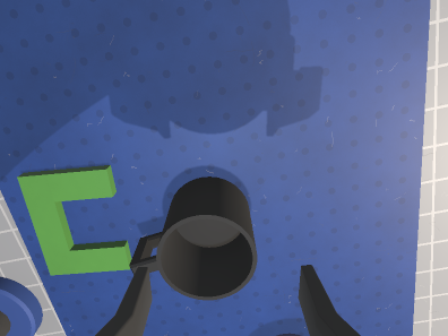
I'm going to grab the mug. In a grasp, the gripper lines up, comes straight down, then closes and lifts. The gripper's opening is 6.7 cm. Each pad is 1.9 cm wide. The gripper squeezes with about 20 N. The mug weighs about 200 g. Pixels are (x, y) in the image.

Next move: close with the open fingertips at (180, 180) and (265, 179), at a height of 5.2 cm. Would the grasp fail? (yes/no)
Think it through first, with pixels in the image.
Way in: clear.
Between the pads: nothing. They close 0.7 cm to the side of it.
Answer: yes
